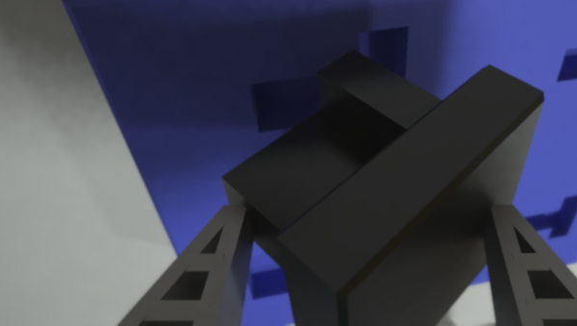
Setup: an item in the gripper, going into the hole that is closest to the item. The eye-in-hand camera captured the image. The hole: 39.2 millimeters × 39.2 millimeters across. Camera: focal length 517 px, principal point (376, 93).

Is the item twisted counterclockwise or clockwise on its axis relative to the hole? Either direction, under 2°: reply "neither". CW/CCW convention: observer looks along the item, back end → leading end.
neither
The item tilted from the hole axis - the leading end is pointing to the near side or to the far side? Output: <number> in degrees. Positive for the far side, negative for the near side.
-3
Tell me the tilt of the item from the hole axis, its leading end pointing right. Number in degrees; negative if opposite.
-35
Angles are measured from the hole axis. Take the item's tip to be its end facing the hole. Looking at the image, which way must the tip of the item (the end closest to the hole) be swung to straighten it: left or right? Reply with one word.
right
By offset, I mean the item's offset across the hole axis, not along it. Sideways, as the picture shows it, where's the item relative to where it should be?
Too far left
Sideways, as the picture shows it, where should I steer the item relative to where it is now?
Further right
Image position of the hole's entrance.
(331, 98)
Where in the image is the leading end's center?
(295, 149)
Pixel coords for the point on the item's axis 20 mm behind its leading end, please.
(356, 197)
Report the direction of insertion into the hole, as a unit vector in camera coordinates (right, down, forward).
[-0.22, -0.65, 0.73]
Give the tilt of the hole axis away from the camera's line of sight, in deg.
42
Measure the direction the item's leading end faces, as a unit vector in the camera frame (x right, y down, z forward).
[-0.74, -0.46, 0.50]
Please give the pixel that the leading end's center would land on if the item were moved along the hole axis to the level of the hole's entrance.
(288, 106)
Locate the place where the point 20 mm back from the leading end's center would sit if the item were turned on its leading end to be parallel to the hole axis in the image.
(305, 220)
